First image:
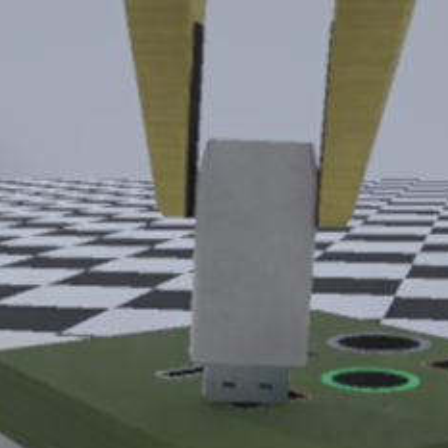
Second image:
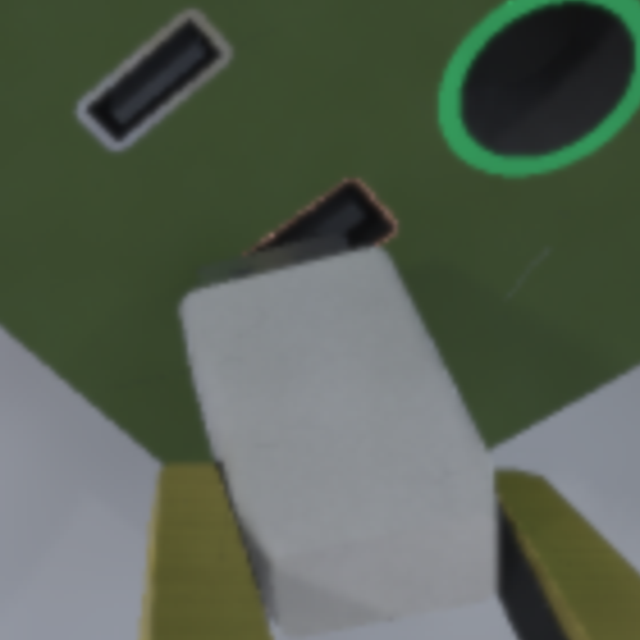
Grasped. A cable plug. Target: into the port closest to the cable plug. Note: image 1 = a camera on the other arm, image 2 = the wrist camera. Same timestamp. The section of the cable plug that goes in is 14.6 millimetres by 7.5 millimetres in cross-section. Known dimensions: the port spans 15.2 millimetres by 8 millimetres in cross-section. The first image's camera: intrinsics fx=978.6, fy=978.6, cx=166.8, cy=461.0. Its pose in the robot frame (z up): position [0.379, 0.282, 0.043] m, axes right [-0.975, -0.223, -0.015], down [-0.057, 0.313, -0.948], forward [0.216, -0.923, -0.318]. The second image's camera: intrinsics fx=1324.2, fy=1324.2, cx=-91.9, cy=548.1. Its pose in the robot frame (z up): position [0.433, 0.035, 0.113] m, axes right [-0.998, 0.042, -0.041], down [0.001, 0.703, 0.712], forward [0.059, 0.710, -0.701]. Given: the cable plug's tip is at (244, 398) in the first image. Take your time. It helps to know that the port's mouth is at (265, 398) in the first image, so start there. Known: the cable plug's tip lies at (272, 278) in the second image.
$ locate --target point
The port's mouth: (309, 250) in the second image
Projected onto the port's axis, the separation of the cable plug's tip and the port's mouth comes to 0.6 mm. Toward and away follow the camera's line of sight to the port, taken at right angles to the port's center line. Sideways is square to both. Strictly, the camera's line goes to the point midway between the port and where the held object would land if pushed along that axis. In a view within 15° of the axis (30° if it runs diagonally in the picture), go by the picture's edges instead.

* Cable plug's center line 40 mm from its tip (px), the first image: (257, 164)
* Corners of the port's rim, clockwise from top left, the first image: (217, 399), (285, 387), (312, 396), (243, 409)
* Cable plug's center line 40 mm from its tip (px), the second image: (372, 546)
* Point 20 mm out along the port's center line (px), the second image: (348, 373)
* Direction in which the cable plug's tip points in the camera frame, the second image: [0.00, -0.68, 0.73]
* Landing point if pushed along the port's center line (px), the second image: (271, 275)
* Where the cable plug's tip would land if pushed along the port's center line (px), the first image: (244, 401)
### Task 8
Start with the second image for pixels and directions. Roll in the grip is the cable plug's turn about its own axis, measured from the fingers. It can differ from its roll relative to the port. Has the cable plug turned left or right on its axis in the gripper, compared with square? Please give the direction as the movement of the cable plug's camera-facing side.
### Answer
Left
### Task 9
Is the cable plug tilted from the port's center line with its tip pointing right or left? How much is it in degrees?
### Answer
Left, 3.0°
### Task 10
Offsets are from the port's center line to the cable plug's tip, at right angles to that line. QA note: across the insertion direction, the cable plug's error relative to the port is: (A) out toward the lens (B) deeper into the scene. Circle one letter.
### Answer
B
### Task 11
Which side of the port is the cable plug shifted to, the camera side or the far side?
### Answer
The far side, 1.5 mm.
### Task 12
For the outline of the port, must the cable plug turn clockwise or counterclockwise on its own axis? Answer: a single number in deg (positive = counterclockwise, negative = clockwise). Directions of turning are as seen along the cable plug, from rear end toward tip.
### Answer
29.4
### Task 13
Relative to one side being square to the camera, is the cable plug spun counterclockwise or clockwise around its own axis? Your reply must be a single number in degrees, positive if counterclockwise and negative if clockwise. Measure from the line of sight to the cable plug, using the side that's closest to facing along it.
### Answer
-10.4
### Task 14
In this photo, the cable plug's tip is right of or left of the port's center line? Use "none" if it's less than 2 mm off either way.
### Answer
Left
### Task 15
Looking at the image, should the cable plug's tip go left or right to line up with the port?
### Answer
Right
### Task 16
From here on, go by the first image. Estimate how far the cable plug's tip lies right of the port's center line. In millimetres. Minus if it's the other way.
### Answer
-3.7
